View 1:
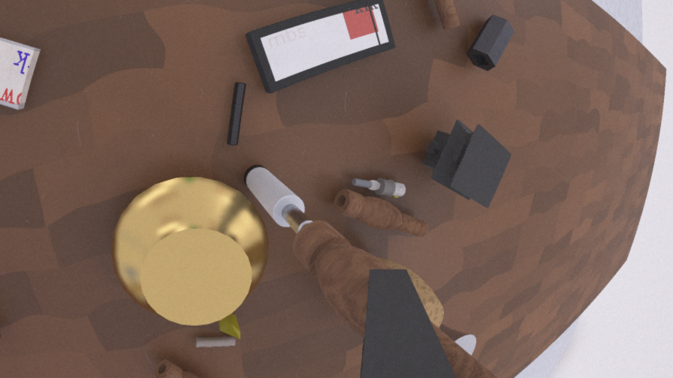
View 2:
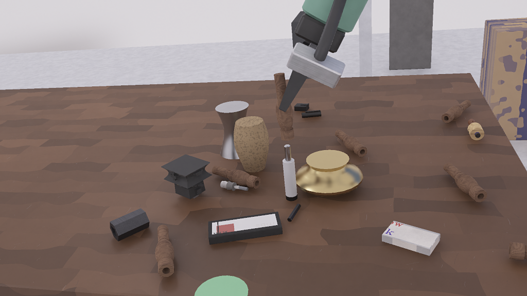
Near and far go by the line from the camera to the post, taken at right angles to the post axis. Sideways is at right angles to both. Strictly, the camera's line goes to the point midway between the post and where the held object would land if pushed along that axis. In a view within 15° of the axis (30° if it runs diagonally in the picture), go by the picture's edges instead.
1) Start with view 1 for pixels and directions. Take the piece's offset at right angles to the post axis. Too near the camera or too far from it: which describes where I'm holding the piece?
Too near the camera.
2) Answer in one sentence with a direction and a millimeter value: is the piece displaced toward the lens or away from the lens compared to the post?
It is displaced 2 mm toward the lens.
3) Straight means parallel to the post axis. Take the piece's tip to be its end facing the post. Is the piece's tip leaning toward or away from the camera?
It's leaning toward the camera.
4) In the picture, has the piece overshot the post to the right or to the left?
It has overshot to the left.
